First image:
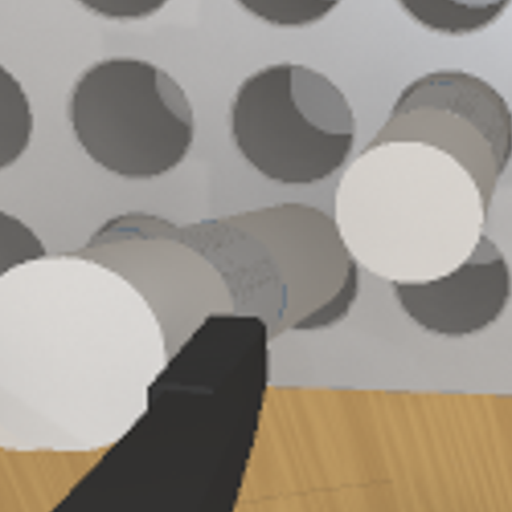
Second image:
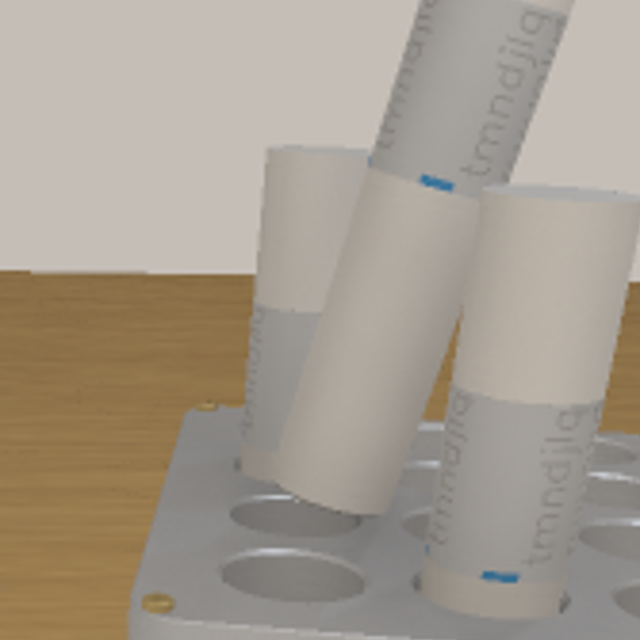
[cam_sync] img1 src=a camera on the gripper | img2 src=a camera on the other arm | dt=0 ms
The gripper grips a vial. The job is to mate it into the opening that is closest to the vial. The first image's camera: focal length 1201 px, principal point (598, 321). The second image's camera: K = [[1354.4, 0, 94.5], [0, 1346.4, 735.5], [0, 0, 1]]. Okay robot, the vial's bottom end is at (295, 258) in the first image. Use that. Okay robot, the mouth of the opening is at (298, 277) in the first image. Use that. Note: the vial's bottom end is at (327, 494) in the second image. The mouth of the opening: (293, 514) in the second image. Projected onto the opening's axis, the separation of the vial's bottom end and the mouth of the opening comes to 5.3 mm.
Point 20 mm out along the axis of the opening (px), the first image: (278, 305)
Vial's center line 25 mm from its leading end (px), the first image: (267, 269)
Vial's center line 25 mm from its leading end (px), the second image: (366, 380)
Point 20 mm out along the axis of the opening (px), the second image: (303, 423)
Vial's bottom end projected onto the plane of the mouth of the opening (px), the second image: (325, 518)
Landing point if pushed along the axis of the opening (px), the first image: (300, 251)
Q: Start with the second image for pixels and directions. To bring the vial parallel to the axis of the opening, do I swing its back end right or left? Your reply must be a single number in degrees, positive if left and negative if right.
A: 12
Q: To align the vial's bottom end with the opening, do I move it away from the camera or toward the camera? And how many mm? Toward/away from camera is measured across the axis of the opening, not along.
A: Away, 0.4 mm
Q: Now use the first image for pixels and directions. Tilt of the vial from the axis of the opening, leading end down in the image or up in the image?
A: Down
